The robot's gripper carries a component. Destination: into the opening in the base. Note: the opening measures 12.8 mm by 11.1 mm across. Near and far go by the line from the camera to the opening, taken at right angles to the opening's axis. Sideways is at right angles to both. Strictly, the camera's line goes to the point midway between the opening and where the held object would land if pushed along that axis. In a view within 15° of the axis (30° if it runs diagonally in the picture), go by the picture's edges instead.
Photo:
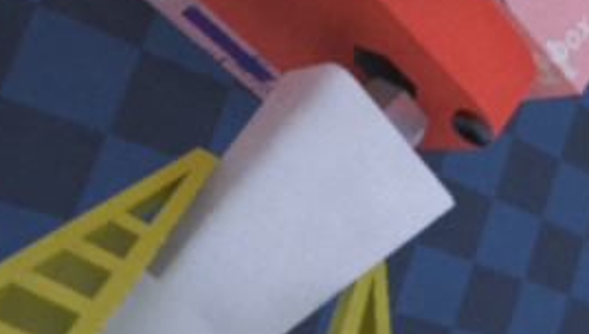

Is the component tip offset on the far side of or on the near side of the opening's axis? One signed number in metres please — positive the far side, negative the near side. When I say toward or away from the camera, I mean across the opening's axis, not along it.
0.0017

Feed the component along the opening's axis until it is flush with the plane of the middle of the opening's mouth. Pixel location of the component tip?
(407, 98)

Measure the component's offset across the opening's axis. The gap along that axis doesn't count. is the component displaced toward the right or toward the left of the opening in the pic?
toward the right

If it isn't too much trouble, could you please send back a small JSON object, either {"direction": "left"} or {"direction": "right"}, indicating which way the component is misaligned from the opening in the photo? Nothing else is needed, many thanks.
{"direction": "right"}

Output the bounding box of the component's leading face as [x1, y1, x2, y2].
[375, 79, 427, 132]

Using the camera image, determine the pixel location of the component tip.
(401, 106)

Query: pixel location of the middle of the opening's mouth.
(384, 75)

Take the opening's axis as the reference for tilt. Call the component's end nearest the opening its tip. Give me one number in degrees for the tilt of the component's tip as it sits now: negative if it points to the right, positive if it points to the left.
-7°

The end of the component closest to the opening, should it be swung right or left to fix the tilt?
It should be swung left.
